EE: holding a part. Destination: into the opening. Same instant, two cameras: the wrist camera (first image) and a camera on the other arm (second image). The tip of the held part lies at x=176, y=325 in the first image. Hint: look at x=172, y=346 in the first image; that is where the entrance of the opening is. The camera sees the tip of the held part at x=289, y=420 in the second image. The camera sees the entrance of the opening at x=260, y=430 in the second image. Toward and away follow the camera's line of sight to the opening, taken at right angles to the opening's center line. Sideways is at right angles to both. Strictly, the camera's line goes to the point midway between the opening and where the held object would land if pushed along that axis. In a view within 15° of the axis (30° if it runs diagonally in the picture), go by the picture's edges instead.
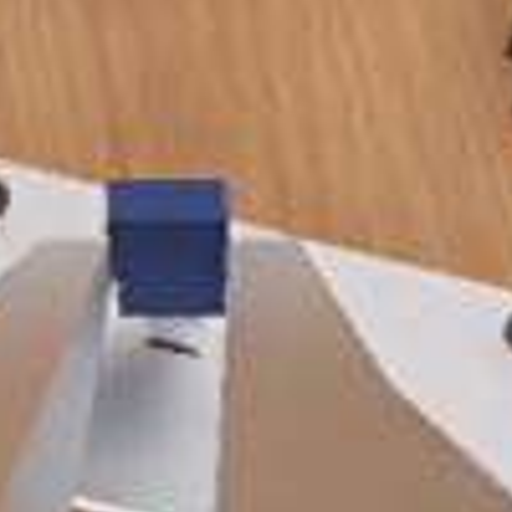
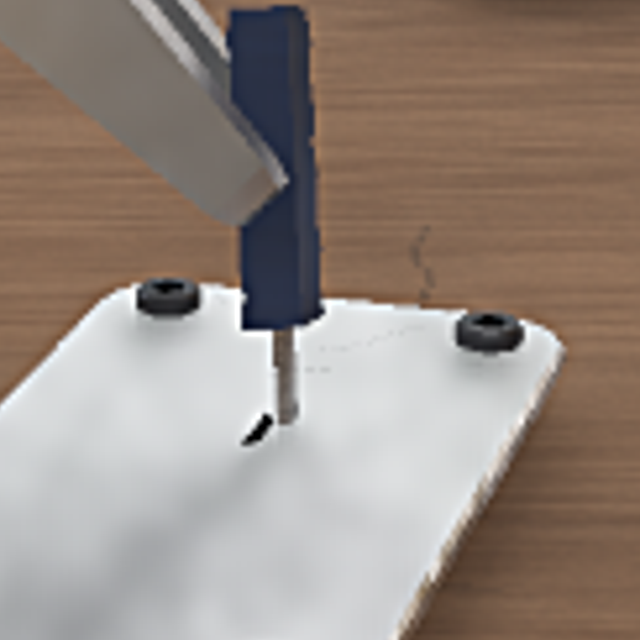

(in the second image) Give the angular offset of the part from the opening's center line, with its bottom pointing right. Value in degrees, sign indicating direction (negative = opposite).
4
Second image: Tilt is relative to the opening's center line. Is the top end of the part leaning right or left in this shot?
Left.
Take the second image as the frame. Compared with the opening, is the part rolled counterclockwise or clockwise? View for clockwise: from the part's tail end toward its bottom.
Counterclockwise
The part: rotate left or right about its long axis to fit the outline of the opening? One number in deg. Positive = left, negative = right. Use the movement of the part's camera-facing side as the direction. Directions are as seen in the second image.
8
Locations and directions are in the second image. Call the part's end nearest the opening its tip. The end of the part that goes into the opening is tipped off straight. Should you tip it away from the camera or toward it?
away
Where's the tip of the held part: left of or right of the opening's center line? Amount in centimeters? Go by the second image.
0.20 cm right
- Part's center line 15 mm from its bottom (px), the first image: x=170, y=262
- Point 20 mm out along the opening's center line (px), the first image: x=224, y=247
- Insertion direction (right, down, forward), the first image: [-0.27, 0.62, 0.74]
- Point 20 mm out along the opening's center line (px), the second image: x=262, y=151
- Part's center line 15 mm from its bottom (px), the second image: x=277, y=200
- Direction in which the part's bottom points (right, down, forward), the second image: [0.06, 0.99, 0.09]
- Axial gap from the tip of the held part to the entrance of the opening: 0.09 cm
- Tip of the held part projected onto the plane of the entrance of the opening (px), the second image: x=288, y=433
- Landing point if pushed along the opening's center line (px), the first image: x=174, y=329
